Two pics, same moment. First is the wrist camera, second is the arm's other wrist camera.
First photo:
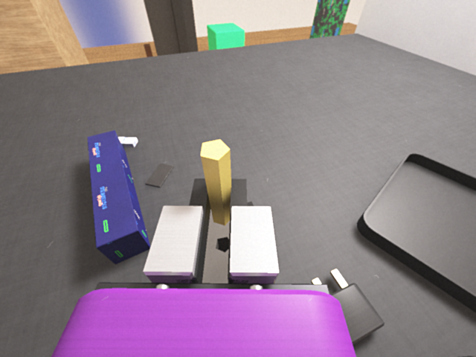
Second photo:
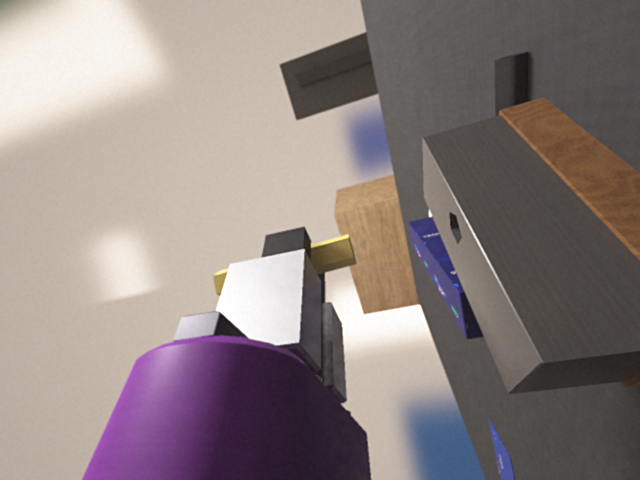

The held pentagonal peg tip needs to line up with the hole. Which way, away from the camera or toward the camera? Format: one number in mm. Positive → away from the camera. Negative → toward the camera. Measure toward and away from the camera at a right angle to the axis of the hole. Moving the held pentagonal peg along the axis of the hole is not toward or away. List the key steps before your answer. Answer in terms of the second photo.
The second photo: tip at (352, 248), hole at (454, 227)
The first photo: tip at (222, 216), hole at (223, 244)
Let g be the gap along the axis, d the offset away from the second photo's camera, and s the offset downward in the second photo
s ≈ -0.9 mm
In the second photo it looks 40.9 mm out along the axis: 0.97 g + 0.25 d = 40.9
In the first photo it looks 1.1 mm across the axis (right is positive): -0.63 d - 0.77 s = 1.1
Solving: g = 42.3 mm, d = -0.6 mm
So: +0.6

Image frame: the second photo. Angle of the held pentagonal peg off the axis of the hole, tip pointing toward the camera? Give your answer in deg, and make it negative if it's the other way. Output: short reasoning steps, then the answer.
Tip at (352, 248)
50 mm back along its center line: (246, 277)
If it were straight, that would be at (247, 272)
The difference has a component of 1.7 px toward the camera
At about 1.01 px/mm, that's 1.7 / 1.01 = 1.7 mm
Its back end leans asin(1.7 / 50) = 2° that way, so its tip points away from the camera
So: -2

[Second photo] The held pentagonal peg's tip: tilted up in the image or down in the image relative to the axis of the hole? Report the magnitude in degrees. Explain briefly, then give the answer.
Tip at (352, 248)
50 mm back along its center line: (246, 277)
If it were straight, that would be at (247, 272)
The difference has a component of 5.0 px down in the image
At about 2.17 px/mm, that's 5.0 / 2.17 = 2.3 mm
Its back end leans asin(2.3 / 50) = 3° that way, so its tip points up in the image
So: 3° up

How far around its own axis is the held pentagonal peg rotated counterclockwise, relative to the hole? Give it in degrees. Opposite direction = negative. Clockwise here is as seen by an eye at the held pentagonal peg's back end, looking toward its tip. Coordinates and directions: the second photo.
+5
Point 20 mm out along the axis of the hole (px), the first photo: (222, 232)
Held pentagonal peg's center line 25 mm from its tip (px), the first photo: (219, 196)
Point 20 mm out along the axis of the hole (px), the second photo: (404, 238)
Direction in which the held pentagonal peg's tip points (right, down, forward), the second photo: [0.95, -0.27, -0.16]
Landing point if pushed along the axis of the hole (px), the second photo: (454, 225)
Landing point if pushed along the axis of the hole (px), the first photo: (224, 243)
